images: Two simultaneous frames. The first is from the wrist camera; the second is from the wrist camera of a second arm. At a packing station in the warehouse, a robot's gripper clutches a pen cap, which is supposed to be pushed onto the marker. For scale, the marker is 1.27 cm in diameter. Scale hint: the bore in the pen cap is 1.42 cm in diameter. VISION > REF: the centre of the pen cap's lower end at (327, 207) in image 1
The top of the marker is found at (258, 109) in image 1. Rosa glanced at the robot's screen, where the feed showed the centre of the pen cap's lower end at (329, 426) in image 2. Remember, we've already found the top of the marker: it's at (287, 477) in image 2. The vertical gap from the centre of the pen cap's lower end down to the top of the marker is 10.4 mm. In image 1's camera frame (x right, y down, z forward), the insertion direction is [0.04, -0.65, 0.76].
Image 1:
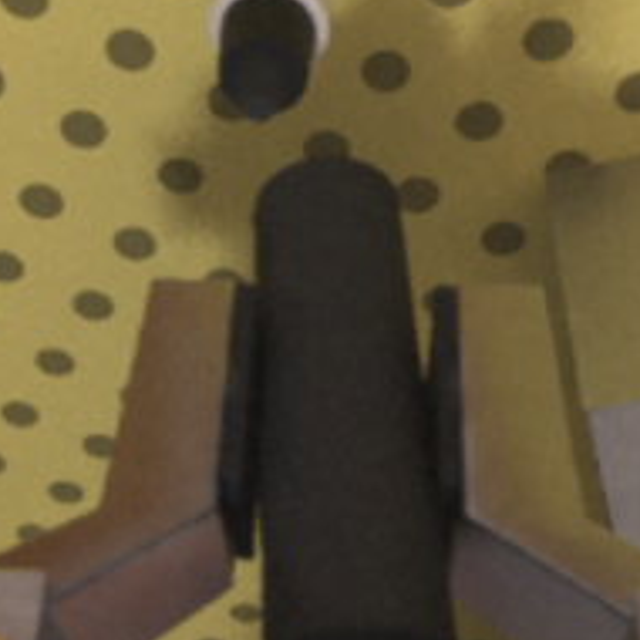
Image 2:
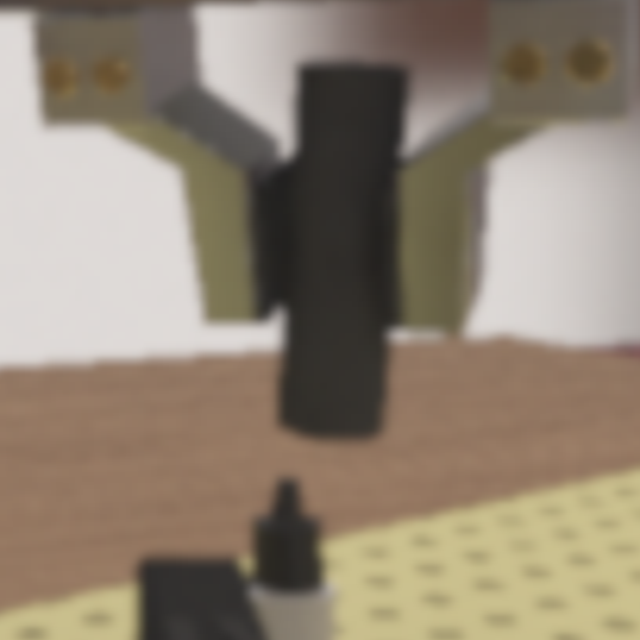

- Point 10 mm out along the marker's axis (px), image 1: (252, 159)
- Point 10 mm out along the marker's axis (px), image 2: (287, 417)
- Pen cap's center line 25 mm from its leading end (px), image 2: (339, 270)
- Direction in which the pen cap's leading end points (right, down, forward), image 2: [-0.02, 0.98, 0.22]
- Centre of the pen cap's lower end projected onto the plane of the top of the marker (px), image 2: (329, 491)
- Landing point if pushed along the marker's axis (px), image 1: (329, 154)
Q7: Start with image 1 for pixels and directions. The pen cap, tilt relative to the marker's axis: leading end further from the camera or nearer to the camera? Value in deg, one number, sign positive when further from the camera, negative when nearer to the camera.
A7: -5.8
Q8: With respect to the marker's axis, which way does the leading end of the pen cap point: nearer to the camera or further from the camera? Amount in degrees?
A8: Nearer, 5.8°
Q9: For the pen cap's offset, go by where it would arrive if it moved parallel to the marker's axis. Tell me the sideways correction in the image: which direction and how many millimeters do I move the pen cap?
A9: Left, 9 mm
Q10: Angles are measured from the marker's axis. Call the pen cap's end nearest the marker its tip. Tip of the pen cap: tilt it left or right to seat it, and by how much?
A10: Right by 5.3°
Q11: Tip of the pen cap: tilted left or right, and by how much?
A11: Left by 5.3°
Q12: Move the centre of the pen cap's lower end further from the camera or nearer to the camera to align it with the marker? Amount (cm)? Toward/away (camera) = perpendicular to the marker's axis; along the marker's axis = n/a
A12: Nearer, 0.6 cm
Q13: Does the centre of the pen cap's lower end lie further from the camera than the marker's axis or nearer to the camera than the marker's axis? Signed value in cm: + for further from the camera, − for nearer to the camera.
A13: 0.6
